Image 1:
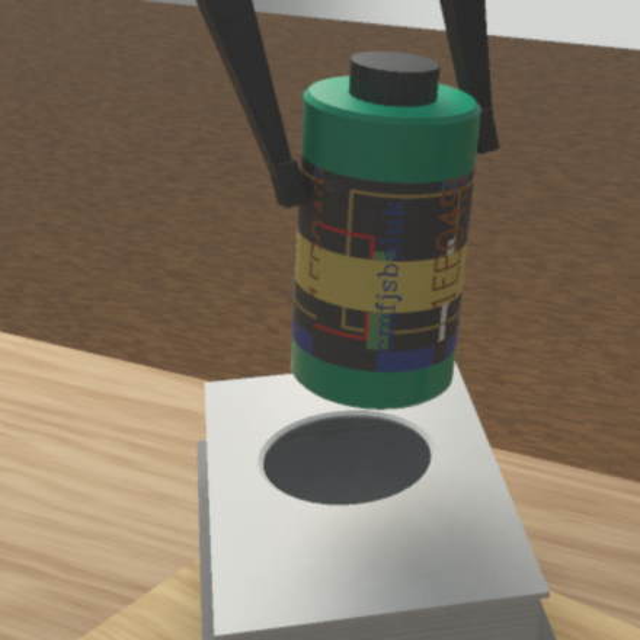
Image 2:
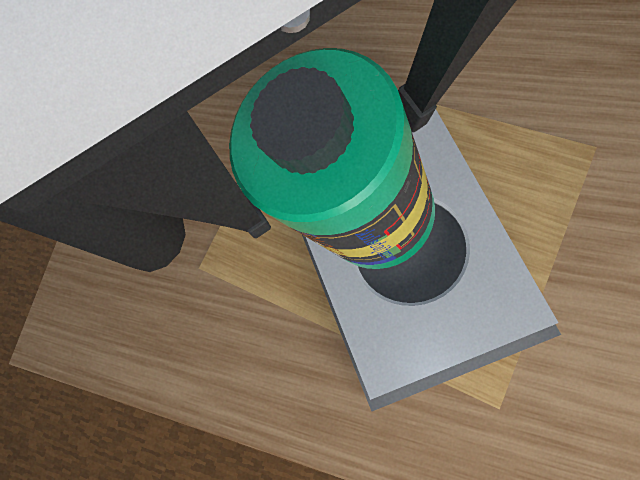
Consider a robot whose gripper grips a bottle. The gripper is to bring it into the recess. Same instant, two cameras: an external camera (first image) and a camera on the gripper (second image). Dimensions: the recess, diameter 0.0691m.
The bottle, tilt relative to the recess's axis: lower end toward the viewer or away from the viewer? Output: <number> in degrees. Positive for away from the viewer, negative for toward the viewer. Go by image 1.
-2

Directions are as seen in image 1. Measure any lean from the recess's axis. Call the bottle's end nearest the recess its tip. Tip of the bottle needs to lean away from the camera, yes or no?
Yes

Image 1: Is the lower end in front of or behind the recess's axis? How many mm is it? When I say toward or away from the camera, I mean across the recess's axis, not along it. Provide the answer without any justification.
in front, 12.6 mm

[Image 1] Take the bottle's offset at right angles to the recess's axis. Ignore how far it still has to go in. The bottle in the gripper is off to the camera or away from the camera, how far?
To the camera, 12.6 mm.

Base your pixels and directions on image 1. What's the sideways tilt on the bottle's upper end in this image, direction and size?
Right, 6°
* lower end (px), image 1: (372, 374)
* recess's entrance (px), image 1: (347, 454)
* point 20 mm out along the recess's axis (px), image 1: (344, 412)
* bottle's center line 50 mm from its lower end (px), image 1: (381, 253)
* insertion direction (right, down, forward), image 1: [0.02, 0.89, 0.46]
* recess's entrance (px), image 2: (409, 247)
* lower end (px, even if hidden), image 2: (377, 213)
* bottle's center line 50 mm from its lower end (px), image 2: (354, 185)
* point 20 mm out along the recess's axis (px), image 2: (407, 239)
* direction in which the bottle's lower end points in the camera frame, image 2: [0.33, 0.20, 0.92]
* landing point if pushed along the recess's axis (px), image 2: (385, 235)
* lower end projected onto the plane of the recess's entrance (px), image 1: (376, 469)

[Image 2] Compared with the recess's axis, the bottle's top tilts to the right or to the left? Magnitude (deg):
left, 6°

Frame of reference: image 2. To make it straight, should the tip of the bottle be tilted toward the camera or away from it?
The tip should be tilted 3° toward the camera.

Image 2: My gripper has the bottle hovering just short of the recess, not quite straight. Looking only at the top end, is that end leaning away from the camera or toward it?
Toward the camera.
